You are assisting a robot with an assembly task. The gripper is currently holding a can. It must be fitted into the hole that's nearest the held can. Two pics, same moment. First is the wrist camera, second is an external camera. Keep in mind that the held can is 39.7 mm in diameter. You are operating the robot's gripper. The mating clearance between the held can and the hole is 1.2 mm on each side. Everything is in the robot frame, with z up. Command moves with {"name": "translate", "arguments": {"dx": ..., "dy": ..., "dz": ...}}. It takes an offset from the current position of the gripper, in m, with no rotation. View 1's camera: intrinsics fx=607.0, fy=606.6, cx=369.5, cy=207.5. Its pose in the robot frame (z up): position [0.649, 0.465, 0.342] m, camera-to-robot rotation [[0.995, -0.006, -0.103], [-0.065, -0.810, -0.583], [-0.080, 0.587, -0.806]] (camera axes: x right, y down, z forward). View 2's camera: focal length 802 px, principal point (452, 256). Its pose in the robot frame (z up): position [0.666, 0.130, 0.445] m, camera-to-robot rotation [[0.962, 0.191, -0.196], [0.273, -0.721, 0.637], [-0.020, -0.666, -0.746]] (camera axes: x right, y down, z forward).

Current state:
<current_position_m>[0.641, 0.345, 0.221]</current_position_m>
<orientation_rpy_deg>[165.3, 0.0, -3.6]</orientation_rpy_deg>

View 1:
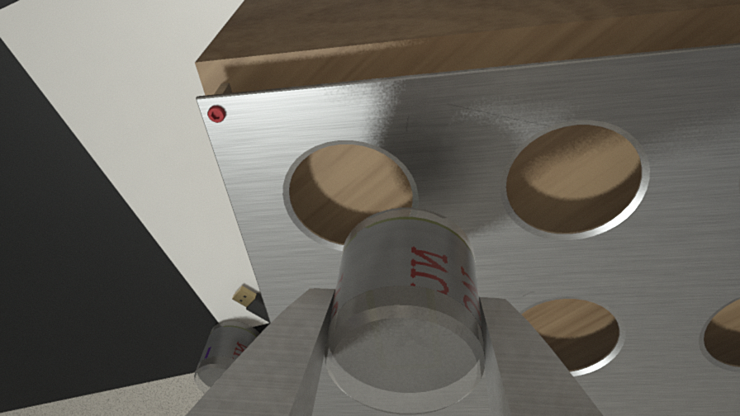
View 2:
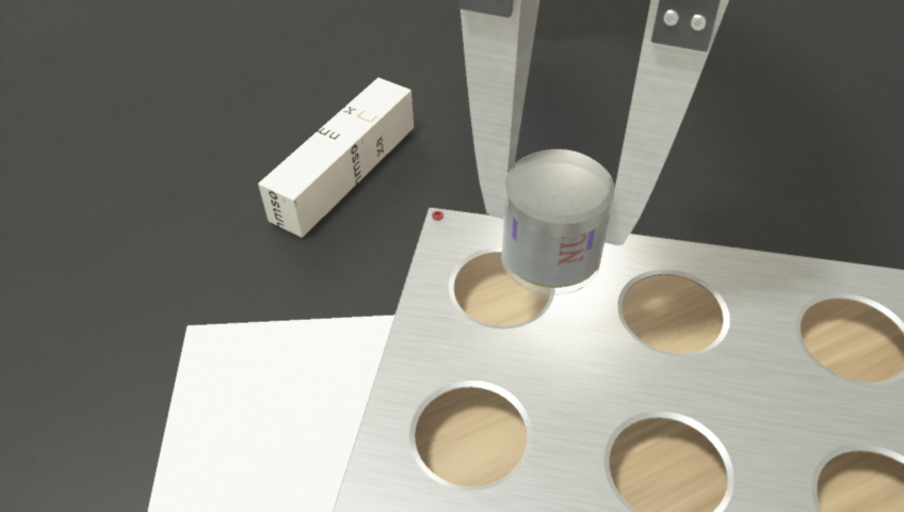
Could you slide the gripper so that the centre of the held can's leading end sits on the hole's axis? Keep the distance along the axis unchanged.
{"name": "translate", "arguments": {"dx": -0.020, "dy": 0.003, "dz": 0.000}}
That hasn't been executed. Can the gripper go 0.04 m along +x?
{"name": "translate", "arguments": {"dx": 0.040, "dy": 0.000, "dz": 0.000}}
